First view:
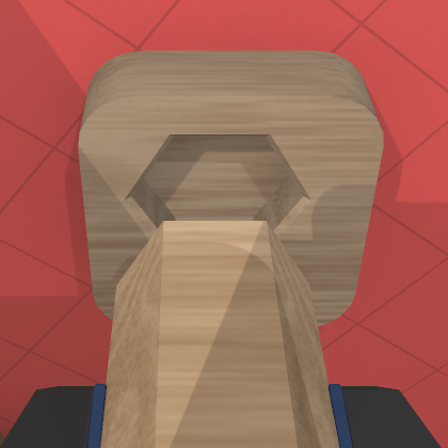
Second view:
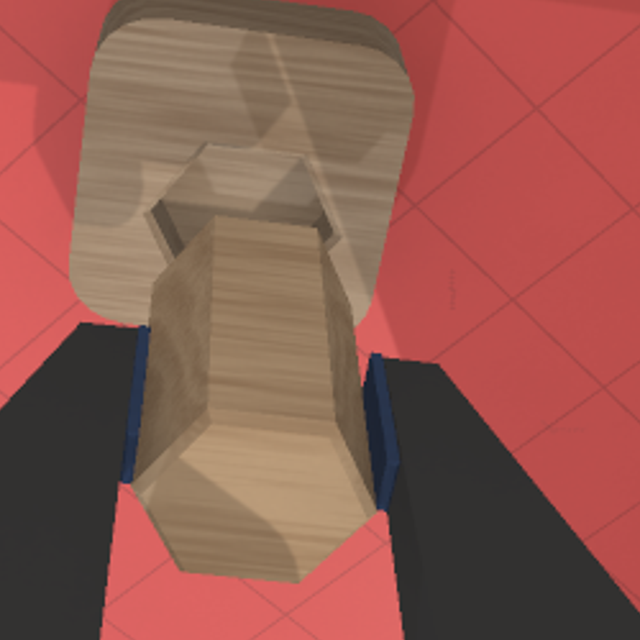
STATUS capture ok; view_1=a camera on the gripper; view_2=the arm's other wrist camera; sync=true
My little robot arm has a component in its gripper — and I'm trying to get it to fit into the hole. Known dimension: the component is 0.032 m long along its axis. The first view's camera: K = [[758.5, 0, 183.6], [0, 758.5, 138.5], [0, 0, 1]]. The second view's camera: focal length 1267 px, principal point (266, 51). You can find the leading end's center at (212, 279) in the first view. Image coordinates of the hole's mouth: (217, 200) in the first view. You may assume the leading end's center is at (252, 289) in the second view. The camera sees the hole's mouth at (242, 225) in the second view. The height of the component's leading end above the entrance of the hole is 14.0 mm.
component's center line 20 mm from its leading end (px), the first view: (219, 430)
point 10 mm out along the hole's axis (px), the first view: (220, 254)
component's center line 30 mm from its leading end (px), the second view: (254, 488)
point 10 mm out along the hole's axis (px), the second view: (243, 270)
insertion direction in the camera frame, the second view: [-0.02, -0.39, 0.92]
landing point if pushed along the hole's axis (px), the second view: (251, 225)
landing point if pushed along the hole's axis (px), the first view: (209, 201)
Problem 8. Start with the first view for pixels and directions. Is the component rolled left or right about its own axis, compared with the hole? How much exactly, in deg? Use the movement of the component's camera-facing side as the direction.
0.0 degrees
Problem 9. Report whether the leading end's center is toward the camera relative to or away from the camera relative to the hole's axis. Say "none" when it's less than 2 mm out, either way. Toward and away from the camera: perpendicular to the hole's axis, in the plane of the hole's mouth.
none
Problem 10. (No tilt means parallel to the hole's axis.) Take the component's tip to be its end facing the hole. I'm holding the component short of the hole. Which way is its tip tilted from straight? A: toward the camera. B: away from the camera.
B
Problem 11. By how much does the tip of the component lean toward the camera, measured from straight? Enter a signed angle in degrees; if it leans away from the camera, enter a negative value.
-2.1°
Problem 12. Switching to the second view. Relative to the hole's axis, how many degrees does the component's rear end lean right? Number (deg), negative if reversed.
-0.2
